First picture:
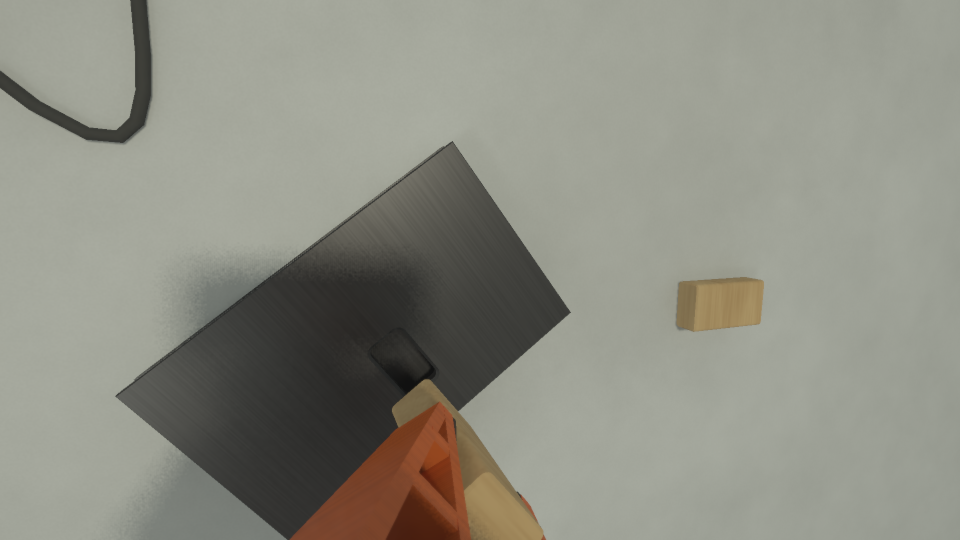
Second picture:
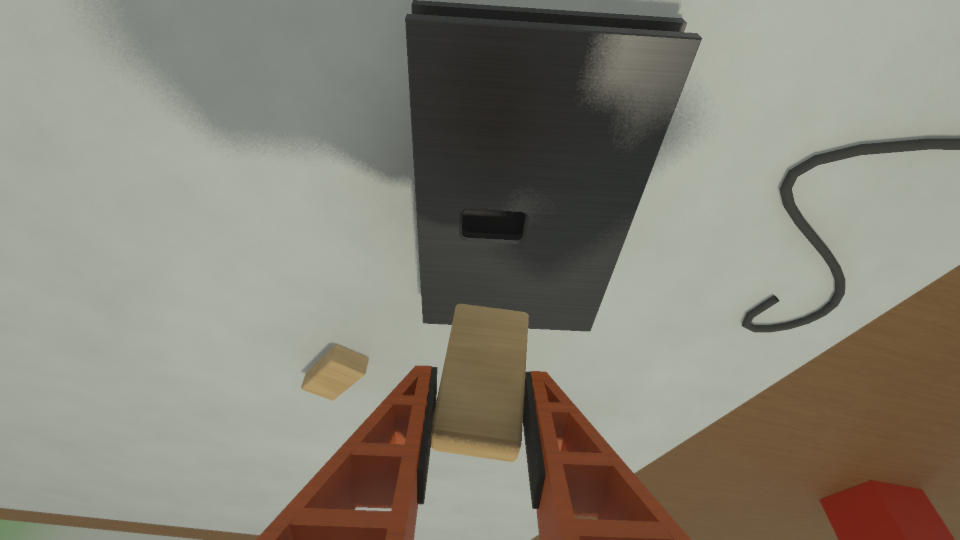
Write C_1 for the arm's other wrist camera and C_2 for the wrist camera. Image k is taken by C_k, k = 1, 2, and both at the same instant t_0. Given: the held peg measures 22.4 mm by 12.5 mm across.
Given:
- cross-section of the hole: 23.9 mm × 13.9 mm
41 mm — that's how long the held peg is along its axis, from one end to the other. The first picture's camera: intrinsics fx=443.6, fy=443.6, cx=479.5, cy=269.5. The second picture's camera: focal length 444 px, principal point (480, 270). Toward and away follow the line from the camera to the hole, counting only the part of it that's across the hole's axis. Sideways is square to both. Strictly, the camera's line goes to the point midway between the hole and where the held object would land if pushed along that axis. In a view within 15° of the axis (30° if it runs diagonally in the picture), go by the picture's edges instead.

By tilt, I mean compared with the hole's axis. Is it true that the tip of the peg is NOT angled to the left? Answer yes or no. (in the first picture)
no

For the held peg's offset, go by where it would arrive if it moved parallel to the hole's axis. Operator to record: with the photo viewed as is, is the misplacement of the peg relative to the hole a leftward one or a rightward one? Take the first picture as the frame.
Rightward

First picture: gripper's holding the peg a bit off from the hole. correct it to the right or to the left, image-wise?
to the left

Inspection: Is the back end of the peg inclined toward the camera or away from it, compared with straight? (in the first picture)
The back end is inclined 5° away from the camera.

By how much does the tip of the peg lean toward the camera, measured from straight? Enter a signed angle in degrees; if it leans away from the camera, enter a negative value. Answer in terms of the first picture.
5°

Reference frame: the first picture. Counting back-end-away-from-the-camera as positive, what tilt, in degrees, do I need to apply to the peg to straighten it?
-5 degrees
